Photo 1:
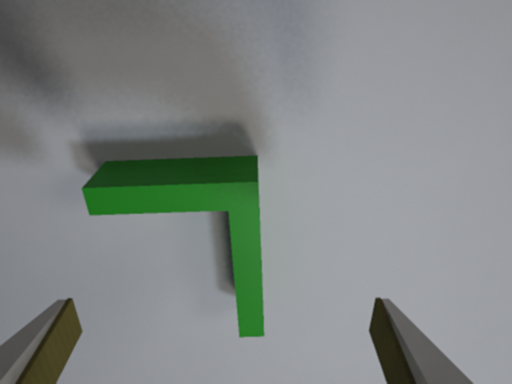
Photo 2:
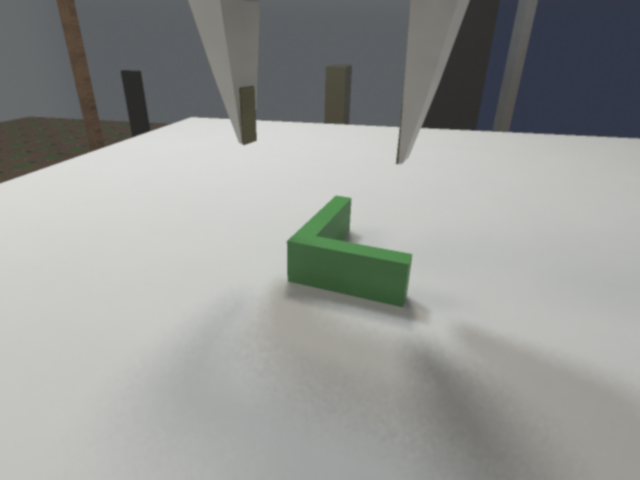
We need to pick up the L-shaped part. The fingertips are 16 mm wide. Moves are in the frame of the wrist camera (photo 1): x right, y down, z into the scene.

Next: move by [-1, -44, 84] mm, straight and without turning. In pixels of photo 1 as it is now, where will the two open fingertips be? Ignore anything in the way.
[146, 189] and [325, 189]

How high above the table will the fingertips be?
-7 mm

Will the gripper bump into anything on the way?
Yes

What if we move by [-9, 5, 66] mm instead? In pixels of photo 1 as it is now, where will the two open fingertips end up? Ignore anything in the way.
[121, 281] and [316, 281]
